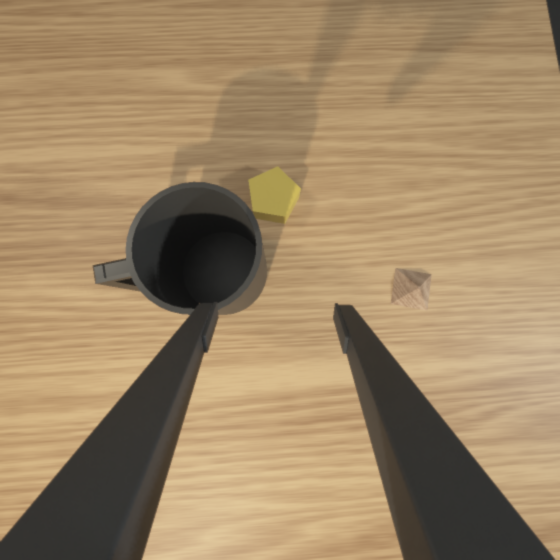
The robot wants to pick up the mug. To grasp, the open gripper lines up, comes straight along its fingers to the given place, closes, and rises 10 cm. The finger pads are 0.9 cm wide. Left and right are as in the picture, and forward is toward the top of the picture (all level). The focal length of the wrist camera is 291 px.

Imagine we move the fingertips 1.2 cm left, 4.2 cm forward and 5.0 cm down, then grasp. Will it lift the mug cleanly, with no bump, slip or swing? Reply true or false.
true

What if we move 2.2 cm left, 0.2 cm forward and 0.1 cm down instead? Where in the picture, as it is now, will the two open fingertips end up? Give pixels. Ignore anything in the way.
(171, 306) and (285, 307)

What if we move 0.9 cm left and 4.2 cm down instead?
(217, 310) and (305, 311)
